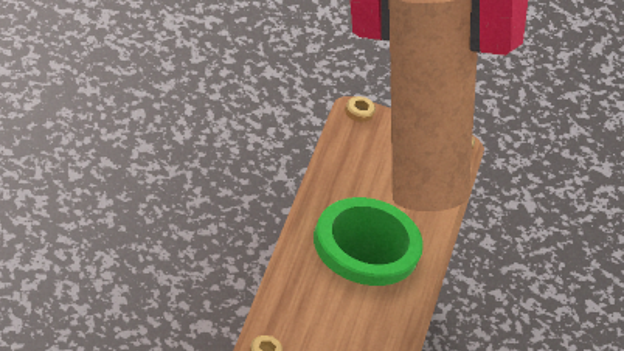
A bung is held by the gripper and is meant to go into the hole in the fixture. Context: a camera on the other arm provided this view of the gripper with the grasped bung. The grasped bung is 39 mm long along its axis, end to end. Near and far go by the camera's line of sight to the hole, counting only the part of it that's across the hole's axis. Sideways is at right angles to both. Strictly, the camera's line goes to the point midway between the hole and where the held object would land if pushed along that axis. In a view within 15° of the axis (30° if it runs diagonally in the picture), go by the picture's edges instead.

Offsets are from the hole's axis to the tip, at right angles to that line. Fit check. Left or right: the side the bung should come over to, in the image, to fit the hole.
Left
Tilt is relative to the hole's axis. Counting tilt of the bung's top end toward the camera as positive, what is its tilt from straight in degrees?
-16°
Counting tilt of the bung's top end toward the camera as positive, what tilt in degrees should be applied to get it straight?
16°
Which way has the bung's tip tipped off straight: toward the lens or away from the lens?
Toward the lens, by 16°.
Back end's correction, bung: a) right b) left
a
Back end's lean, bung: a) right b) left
b
